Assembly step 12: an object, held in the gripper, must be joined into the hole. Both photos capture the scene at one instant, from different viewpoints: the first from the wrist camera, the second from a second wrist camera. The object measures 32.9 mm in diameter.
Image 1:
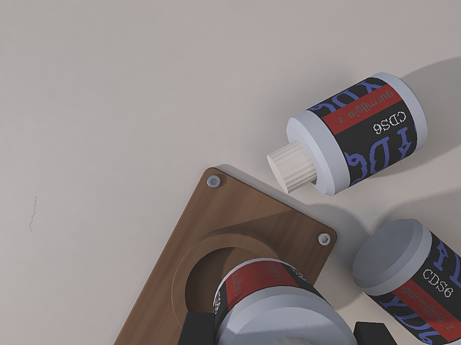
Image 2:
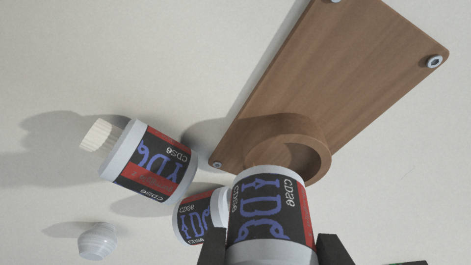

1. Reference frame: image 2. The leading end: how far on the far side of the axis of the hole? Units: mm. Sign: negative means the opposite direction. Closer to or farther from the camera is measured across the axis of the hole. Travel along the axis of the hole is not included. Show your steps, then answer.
Image 2: leading end at (267, 184), hole at (286, 166)
Image 1: leading end at (263, 306), hole at (231, 294)
Let g be the gap along the axis, d the offset away from image 2's camera, and s the offset to the right in image 2
s ≈ -10.0 mm
In image 2 it looks 7.1 mm out along the axis: 0.77 g + 0.63 d + 0.03 s = 7.1
In image 1 it looks 4.3 mm out along the axis: 0.31 g - 0.94 d + 0.14 s = 4.3
Solving: g = 11.5 mm, d = -2.3 mm
Final answer: -2.3
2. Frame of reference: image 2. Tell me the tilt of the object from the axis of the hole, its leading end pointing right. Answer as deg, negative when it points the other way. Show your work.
Leading end at (267, 184)
30 mm back along its center line: (269, 252)
If it were straight, that would be at (272, 252)
The difference has a component of 3.0 px left
At about 2.73 px/mm, that's 3.0 / 2.73 = 1.1 mm
Its back end leans asin(1.1 / 30) = 2° that way, so its leading end points right
Final answer: 2
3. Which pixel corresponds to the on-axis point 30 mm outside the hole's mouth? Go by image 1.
(233, 329)
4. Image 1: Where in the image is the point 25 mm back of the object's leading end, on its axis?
(277, 342)
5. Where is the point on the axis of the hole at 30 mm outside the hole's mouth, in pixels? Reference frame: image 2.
(295, 224)
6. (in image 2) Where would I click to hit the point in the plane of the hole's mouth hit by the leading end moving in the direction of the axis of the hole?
(266, 165)
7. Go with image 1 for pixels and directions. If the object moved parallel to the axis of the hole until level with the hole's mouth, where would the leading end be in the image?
(260, 295)
